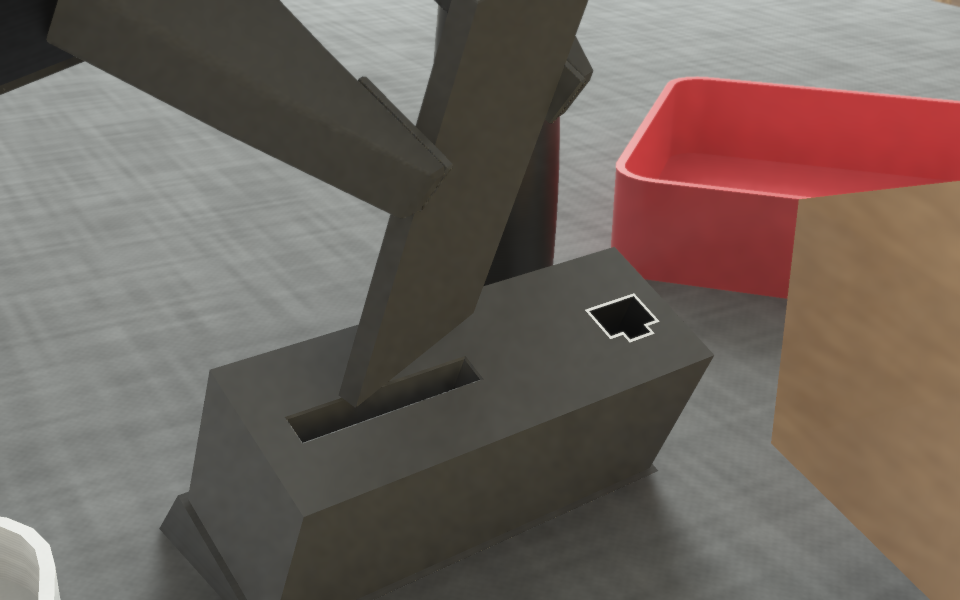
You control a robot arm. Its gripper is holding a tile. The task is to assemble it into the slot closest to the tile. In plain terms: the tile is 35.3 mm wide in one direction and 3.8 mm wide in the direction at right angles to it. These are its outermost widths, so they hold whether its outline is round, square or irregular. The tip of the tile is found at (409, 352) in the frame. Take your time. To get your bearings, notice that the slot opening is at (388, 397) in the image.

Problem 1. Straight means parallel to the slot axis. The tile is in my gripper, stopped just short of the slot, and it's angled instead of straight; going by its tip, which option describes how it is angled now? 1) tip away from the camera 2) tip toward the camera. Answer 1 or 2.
2
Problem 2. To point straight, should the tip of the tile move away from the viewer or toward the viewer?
away
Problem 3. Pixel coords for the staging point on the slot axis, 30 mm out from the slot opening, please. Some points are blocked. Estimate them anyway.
(427, 275)
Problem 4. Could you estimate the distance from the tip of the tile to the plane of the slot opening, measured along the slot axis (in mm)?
2.9 mm
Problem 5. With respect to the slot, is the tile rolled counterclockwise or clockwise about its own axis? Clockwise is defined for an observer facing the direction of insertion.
Counterclockwise
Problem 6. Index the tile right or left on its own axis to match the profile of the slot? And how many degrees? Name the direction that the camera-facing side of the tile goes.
Left, 20°
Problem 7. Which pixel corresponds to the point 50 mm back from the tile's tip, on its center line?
(484, 126)
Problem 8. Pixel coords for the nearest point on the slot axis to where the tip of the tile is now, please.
(391, 386)
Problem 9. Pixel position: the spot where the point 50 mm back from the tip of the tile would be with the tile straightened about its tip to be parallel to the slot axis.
(481, 131)
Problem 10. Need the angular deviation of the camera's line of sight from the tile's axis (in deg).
46°
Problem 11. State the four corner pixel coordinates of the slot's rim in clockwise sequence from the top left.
(287, 418), (464, 357), (480, 378), (302, 441)
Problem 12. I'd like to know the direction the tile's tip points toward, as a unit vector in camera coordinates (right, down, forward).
[-0.27, 0.71, 0.65]
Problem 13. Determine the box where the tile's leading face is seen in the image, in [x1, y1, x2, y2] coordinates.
[338, 302, 473, 408]
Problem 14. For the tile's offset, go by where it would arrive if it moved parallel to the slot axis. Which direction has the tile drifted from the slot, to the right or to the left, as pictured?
It has drifted to the right.
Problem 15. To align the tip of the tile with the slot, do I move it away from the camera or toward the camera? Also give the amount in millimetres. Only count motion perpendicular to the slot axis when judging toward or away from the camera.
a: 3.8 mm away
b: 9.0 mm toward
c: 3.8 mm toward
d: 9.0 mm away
b
